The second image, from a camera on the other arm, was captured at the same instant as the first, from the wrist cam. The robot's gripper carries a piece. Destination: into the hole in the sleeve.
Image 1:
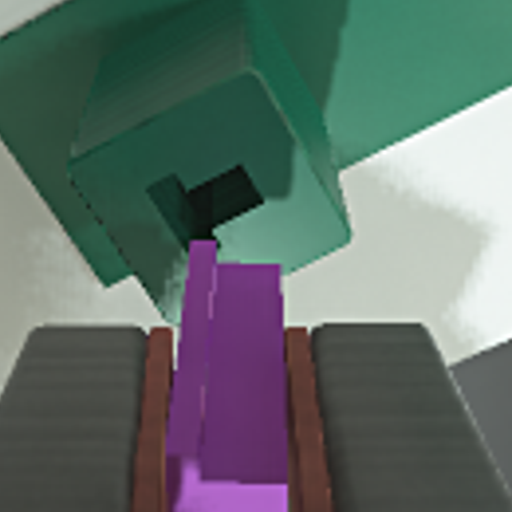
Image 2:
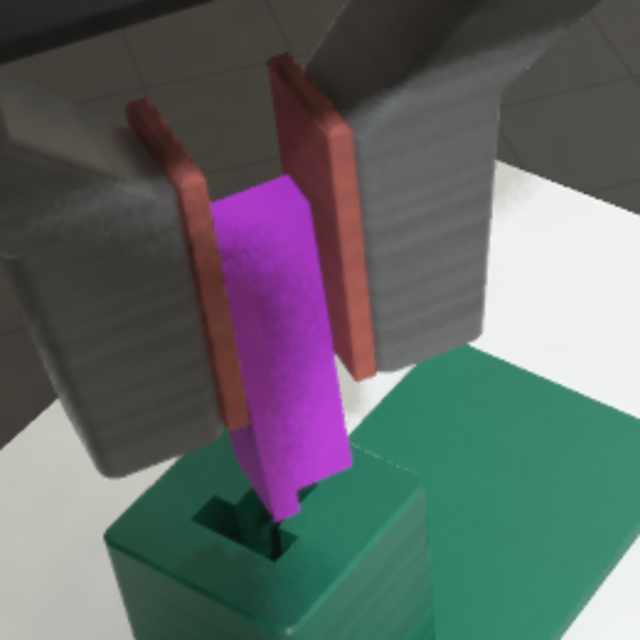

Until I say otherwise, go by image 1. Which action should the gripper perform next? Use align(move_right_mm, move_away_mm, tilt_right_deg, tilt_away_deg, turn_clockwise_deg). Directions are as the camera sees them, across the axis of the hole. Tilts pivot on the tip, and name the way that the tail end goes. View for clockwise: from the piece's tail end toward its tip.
align(-2.3, -4.0, 2, -1, -29)
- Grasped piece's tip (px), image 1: (236, 280)
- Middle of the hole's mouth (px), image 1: (210, 205)
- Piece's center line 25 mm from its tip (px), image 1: (228, 468)
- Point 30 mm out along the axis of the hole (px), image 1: (208, 394)
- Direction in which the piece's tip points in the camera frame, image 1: [0.06, -0.42, 0.90]
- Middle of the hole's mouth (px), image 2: (265, 506)
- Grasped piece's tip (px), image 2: (299, 470)
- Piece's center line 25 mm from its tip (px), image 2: (253, 246)
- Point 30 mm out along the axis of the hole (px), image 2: (215, 240)
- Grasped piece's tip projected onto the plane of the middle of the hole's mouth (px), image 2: (308, 527)
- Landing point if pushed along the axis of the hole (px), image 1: (235, 242)
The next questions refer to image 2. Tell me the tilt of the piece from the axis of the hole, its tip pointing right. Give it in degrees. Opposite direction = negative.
1.8
